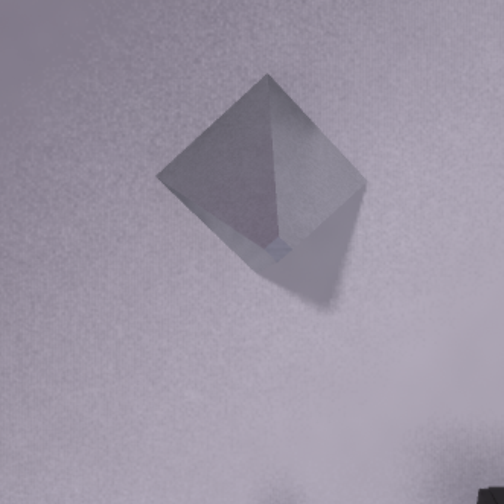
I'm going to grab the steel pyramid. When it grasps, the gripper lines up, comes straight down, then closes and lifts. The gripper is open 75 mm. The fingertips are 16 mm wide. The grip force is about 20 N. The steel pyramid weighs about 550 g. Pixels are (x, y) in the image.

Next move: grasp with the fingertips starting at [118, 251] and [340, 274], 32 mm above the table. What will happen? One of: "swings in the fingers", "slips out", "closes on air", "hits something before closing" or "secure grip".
slips out
